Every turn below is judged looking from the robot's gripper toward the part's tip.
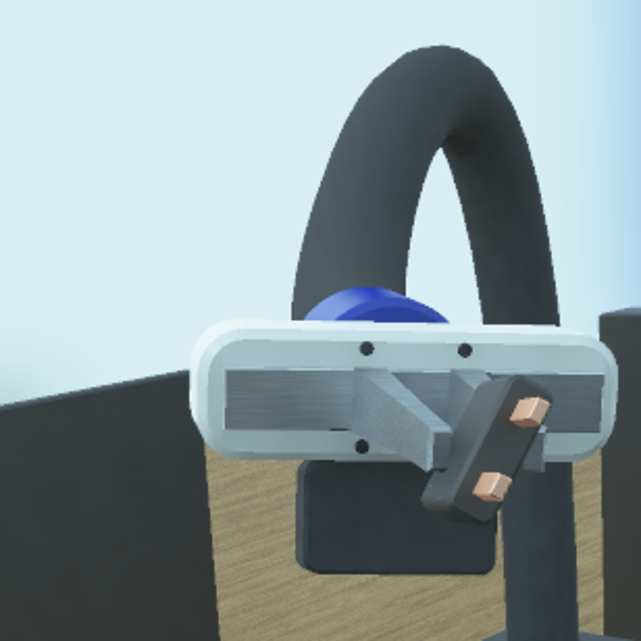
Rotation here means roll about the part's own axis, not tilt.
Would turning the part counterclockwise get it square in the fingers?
no
